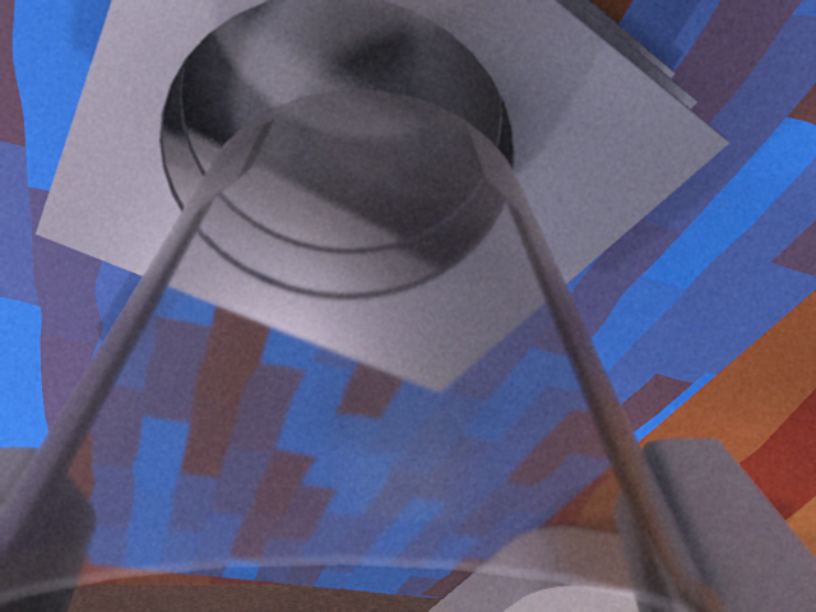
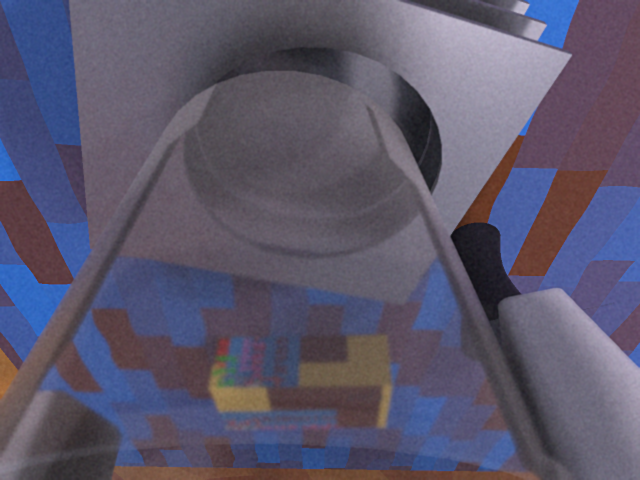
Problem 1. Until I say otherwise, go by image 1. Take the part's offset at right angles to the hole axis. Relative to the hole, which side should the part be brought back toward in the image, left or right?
Left
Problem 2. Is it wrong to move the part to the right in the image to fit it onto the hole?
Yes
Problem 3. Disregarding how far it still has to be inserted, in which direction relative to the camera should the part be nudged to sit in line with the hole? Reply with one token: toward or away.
toward
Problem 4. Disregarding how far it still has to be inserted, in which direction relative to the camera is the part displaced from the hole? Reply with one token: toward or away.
away
